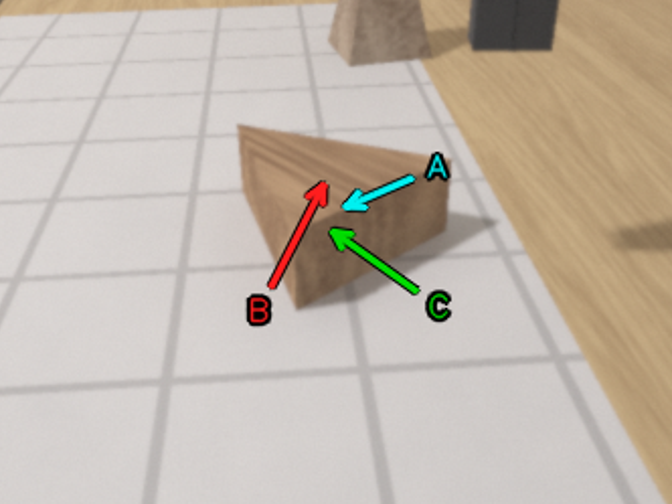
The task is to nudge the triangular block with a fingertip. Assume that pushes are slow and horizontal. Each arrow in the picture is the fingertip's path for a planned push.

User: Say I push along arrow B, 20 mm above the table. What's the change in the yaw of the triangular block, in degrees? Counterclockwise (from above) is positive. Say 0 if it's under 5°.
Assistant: 0
